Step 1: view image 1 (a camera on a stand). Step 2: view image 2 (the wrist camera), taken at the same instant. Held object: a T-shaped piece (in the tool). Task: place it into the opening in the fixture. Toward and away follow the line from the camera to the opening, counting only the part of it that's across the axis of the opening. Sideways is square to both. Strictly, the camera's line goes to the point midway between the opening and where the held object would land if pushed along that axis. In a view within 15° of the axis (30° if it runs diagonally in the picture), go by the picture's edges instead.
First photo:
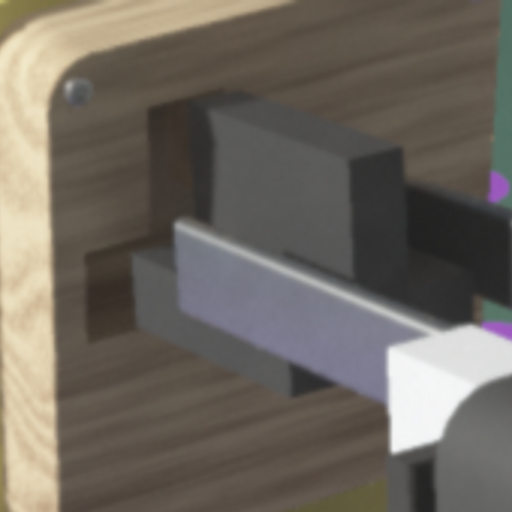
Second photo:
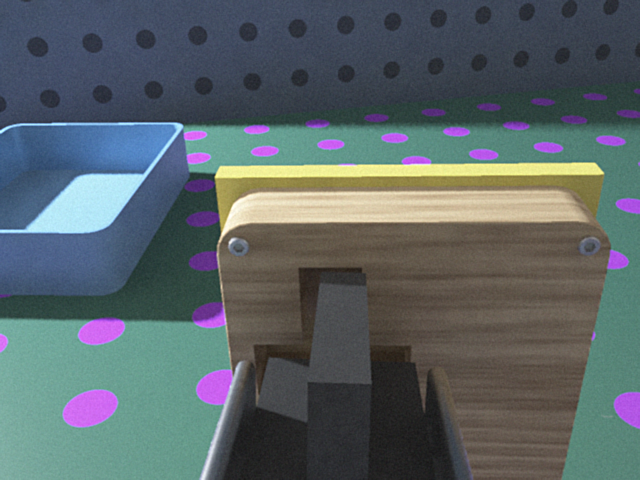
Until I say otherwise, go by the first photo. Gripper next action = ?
Tilt the T-shaped piece's rear end 7 deg toward the bottom of the picture and 6 deg to the far side, pivoting on its leading end. Shift the T-shaped piece 4.1 mm toward the bottom of the picture. Then guide it straight in.
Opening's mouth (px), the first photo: [186, 208]
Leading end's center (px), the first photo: [220, 200]
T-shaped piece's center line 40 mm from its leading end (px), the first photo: [359, 255]
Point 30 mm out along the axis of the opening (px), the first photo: [287, 279]
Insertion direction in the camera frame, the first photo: [-0.52, -0.51, 0.69]
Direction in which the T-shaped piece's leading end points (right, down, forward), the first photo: [-0.51, -0.37, 0.78]
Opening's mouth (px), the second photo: [331, 335]
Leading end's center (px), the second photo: [342, 340]
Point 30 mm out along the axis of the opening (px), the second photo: [327, 427]
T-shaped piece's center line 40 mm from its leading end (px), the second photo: [338, 451]
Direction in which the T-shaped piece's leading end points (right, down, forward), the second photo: [0.05, -0.33, 0.94]
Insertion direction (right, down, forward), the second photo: [0.05, -0.48, 0.87]
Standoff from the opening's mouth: 6.0 mm
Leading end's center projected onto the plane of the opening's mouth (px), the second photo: [342, 325]
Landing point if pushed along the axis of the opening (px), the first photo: [200, 187]
